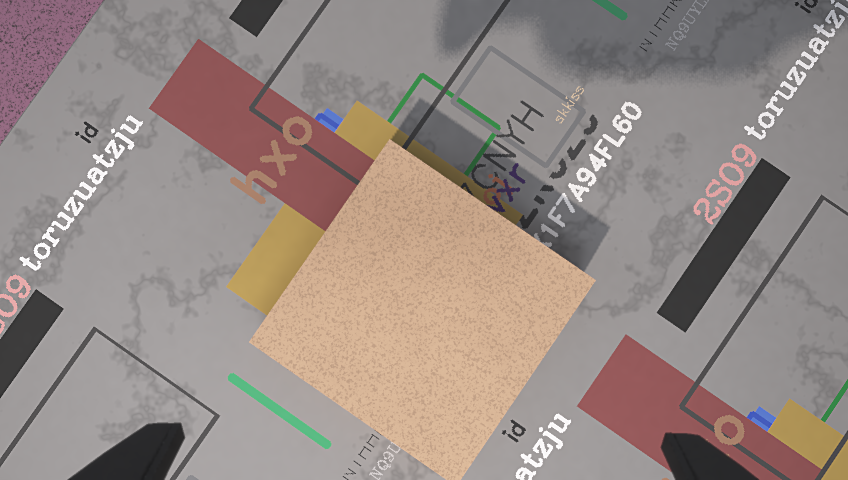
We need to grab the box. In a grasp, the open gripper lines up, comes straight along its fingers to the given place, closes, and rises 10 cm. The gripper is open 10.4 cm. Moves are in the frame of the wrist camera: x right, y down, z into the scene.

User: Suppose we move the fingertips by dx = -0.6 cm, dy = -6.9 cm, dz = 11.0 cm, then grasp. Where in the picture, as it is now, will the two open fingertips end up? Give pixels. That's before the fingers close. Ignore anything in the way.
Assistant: (284, 173) and (534, 178)

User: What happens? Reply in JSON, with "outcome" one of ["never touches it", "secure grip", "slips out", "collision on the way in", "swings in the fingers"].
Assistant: {"outcome": "slips out"}

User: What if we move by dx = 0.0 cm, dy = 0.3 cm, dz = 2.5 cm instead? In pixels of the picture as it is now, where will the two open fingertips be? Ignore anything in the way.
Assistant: (224, 409) and (621, 416)

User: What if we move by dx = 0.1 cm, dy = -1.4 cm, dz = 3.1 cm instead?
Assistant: (238, 338) and (617, 345)

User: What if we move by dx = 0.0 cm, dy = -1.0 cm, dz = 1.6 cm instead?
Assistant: (211, 368) and (634, 376)

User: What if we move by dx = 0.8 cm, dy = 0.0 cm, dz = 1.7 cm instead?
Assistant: (246, 406) and (665, 414)

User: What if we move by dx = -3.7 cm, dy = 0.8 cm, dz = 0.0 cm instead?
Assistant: (16, 463) and (493, 473)

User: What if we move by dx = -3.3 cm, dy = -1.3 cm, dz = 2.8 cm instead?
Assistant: (106, 345) and (494, 353)

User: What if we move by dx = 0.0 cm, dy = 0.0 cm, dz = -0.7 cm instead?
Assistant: (169, 442) and (676, 452)

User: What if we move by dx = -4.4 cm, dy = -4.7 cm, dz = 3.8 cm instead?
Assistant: (86, 220) and (449, 227)
